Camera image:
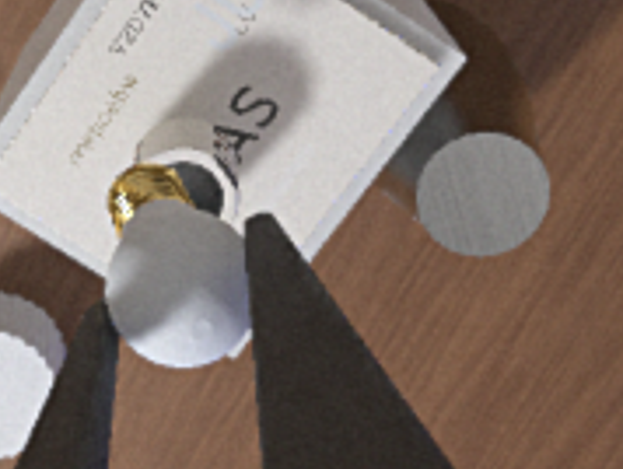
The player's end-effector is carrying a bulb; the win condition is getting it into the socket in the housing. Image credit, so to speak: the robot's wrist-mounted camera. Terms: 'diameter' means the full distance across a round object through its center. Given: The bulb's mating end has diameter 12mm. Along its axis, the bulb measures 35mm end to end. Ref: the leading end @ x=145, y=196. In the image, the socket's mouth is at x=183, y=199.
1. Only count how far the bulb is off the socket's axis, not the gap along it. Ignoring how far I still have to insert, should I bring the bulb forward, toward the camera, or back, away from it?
I should bring it back.
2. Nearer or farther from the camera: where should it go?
farther
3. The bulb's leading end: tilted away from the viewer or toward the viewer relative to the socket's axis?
toward
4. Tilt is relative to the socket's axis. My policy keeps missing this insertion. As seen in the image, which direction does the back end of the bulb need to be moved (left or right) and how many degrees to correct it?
Left, 13.8 degrees
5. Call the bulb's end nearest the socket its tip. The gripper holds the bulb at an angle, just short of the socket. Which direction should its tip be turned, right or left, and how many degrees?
Right, 13.8 degrees
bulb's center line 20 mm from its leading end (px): x=174, y=266
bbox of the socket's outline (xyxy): [143, 161, 224, 236]
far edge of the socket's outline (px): x=181, y=236
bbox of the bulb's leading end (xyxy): [107, 161, 182, 230]
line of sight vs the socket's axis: 22.7 deg
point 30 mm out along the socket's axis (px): x=182, y=284
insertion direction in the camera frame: [0.02, -0.24, 0.97]
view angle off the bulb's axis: 30.7 deg
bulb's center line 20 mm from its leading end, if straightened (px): x=139, y=254
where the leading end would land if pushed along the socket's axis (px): x=148, y=164
